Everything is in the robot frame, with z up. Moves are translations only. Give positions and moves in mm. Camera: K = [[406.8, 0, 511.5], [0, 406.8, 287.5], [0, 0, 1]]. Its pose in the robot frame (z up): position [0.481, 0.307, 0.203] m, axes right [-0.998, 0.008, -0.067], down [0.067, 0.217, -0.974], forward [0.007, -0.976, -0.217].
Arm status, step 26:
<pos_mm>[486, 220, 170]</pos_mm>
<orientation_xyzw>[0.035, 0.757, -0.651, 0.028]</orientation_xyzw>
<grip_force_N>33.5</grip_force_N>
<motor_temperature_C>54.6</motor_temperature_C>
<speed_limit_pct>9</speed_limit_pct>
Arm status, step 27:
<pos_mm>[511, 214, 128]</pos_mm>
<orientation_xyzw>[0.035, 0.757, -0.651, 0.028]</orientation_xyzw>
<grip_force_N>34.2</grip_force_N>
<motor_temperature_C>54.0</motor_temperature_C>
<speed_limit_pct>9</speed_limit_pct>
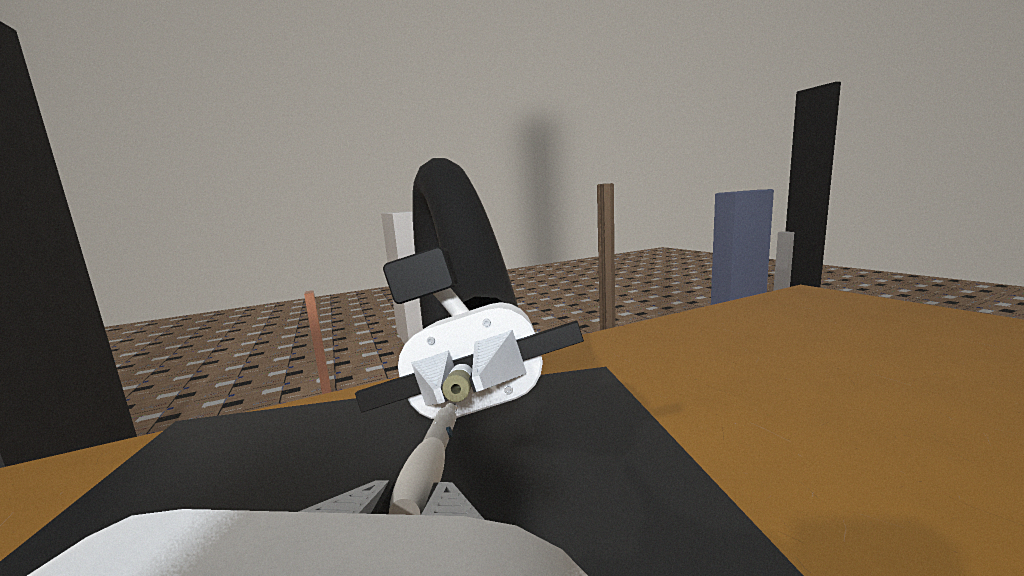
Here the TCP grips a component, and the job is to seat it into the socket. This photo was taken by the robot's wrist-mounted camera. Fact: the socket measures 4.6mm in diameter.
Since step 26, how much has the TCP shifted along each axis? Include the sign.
[25, -6, -42]

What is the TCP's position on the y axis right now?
214 mm

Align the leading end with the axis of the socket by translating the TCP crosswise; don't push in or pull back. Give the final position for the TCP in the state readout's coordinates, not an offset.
[510, 213, 132]
